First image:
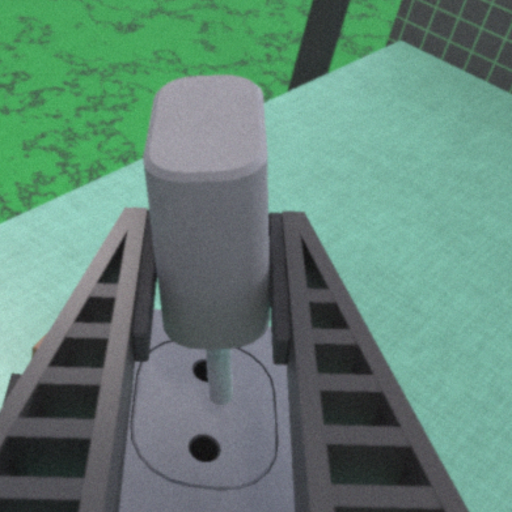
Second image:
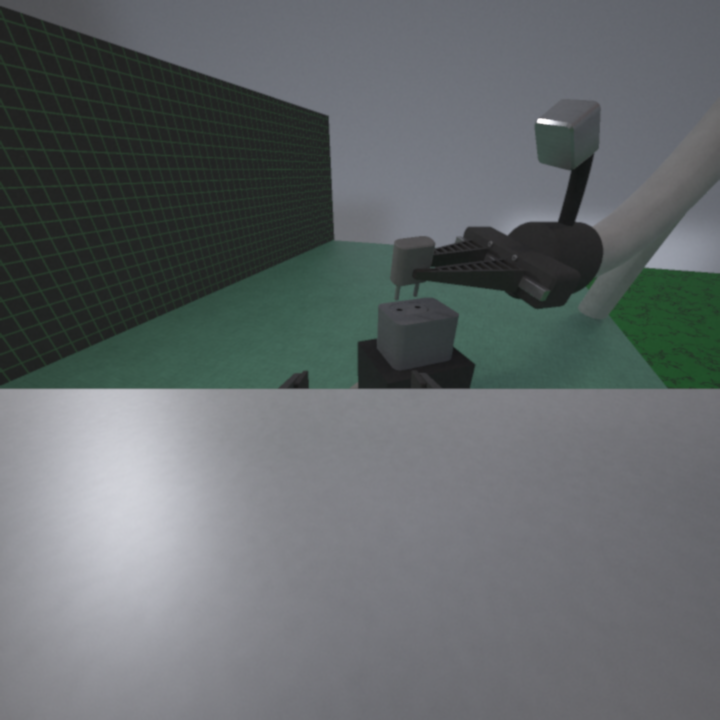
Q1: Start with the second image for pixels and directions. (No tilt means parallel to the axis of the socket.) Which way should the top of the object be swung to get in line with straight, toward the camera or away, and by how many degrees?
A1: Away from the camera, 13.1°
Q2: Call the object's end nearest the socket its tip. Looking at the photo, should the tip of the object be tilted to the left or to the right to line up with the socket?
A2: To the right.
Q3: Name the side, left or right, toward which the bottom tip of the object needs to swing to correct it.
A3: right
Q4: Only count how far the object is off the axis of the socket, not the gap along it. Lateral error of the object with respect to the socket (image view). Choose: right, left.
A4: Left
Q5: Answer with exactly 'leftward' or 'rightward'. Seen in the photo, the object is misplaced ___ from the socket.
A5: leftward
